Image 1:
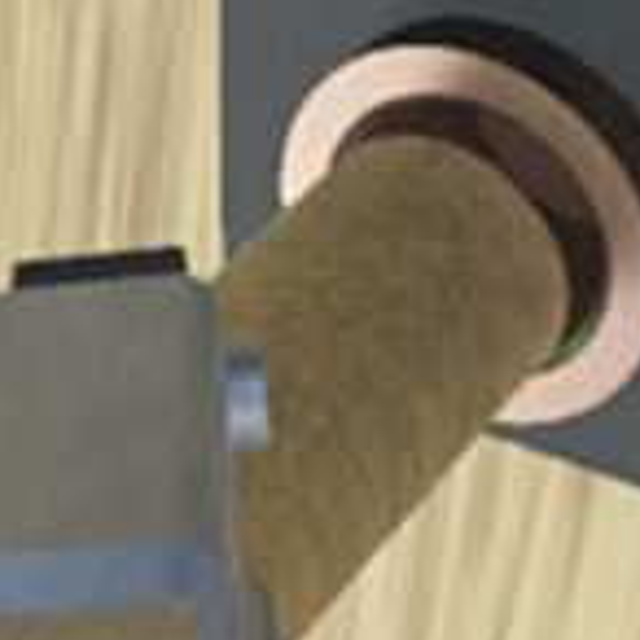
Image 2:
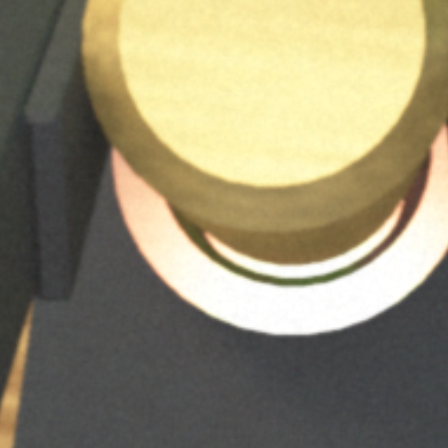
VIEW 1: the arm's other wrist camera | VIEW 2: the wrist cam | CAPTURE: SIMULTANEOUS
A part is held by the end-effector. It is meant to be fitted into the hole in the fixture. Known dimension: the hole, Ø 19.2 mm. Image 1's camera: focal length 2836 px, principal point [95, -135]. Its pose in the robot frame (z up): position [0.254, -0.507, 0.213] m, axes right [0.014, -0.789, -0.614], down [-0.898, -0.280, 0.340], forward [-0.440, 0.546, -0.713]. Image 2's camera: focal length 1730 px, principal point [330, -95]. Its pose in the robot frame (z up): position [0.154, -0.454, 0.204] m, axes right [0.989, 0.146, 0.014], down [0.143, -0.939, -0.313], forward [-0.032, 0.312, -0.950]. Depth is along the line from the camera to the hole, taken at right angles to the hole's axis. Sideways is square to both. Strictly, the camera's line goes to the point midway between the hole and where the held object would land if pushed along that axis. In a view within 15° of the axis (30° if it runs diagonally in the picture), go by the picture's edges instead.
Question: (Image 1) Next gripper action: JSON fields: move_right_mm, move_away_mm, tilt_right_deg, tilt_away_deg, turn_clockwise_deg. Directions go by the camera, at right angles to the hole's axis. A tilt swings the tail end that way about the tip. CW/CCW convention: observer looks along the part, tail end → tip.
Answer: {"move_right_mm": 0.0, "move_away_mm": 0.0, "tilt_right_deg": 0, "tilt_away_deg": 0, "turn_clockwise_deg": 0}
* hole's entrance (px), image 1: [463, 238]
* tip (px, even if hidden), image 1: [451, 249]
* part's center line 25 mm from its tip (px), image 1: [257, 446]
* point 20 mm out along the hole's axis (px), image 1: [313, 388]
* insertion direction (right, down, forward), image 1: [0.55, -0.36, 0.75]
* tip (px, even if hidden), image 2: [293, 143]
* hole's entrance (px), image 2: [293, 146]
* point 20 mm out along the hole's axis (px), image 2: [289, 114]
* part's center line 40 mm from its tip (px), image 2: [277, 62]
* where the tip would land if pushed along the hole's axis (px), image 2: [293, 145]
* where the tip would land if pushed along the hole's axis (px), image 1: [462, 238]

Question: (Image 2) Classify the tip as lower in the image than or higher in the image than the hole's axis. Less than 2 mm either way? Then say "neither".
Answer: neither
